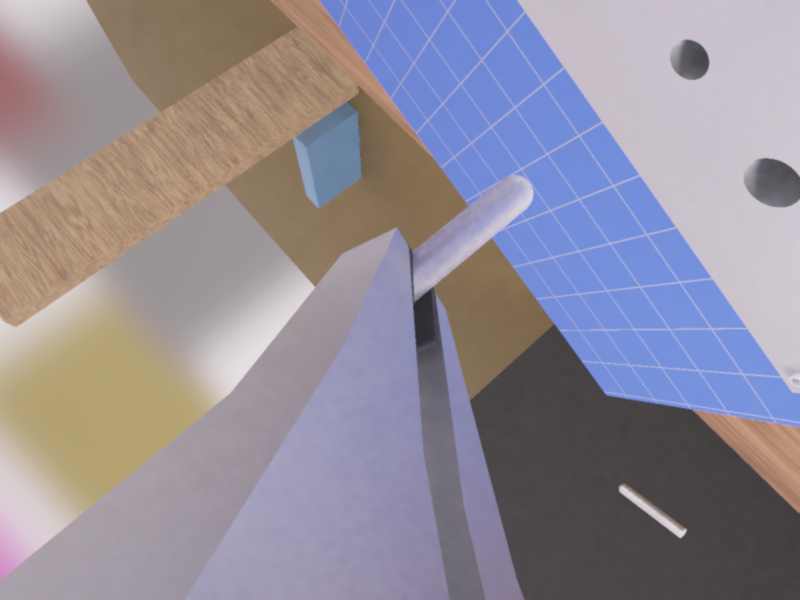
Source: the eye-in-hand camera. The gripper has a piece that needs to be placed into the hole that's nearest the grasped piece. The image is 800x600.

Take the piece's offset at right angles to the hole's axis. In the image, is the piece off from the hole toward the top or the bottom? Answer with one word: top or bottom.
top
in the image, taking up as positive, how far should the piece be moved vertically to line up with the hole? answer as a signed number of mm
-1.1 mm
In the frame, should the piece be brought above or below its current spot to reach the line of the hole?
Below
